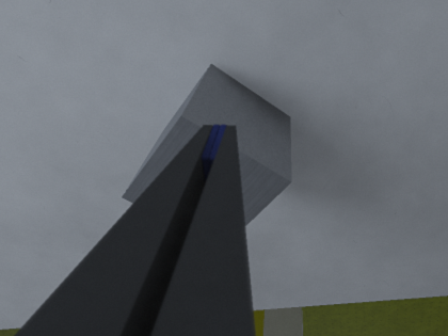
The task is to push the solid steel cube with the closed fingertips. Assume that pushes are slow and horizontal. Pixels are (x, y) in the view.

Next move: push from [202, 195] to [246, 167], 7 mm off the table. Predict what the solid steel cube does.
It slides, and turns counterclockwise by about 30° (seen from above).
